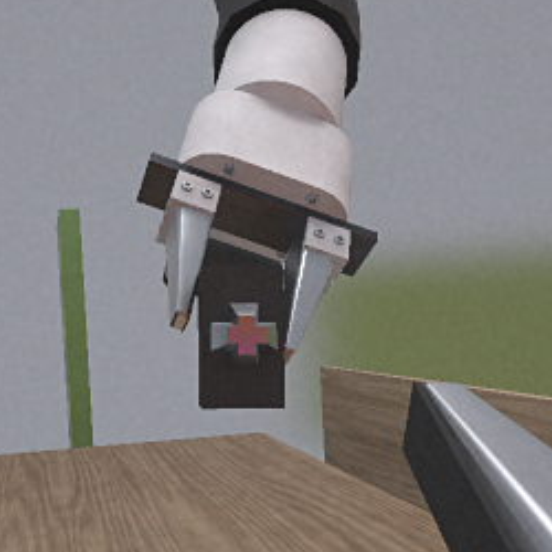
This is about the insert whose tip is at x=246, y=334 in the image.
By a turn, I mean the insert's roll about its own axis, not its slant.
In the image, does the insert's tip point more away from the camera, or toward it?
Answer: toward
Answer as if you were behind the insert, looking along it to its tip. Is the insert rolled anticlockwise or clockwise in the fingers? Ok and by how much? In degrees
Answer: clockwise, 19°
